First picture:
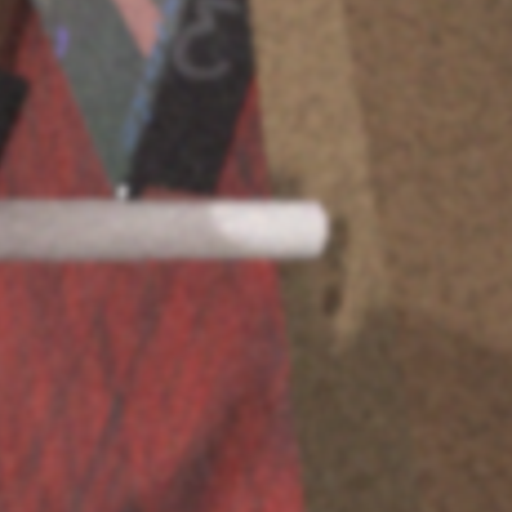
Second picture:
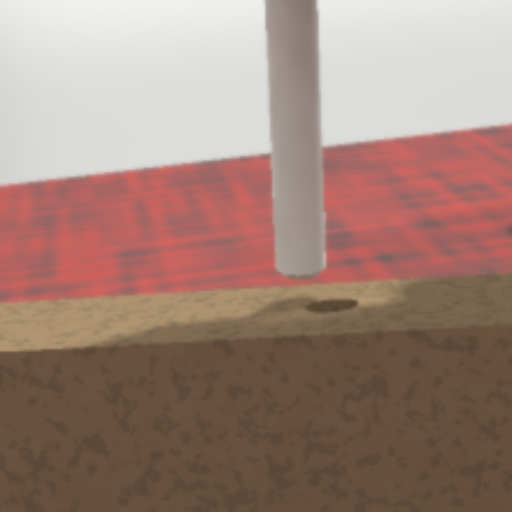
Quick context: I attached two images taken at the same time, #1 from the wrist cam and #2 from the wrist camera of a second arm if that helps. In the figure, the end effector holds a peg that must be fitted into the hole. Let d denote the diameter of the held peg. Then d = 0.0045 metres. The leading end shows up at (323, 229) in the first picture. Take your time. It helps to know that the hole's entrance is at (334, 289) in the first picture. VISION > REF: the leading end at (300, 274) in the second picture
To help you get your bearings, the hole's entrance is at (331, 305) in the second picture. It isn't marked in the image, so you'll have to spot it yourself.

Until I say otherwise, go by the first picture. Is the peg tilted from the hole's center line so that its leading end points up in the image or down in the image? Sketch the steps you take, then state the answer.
Leading end at (323, 229)
20 mm back along its center line: (84, 230)
If it were straight, that would be at (91, 195)
The difference has a component of 35.6 px down in the image
At about 13.25 px/mm, that's 35.6 / 13.25 = 2.7 mm
Its rear end leans asin(2.7 / 20) = 8° that way, so its leading end points up in the image
Final answer: up
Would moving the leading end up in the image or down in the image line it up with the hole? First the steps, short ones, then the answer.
Leading end at (323, 229), hole at (334, 289)
Gap along the axis ≈ 2.2 mm
Pushed straight in, it lands at (346, 233)
Its miss has a component of 56.7 px up in the image
Scale that way ≈ 12.43 px/mm
Offset = 56.7 / 12.43 = 4.6 mm
Final answer: down
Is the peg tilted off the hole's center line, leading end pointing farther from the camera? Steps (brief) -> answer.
If it were straight, the peg would be seen about 67° from end-on
It's seen about 69° from end-on
Its rear end leans 69 - 67 = 2° farther from the camera, so its leading end points closer to the camera
Final answer: no
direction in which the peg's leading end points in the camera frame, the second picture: [0.03, 0.89, 0.45]
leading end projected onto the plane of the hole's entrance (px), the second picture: (303, 298)
